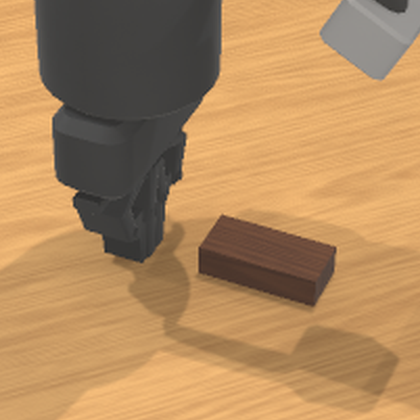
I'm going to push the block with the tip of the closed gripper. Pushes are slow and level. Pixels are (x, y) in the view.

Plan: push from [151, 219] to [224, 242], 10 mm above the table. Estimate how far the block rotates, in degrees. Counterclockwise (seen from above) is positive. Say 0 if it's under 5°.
0
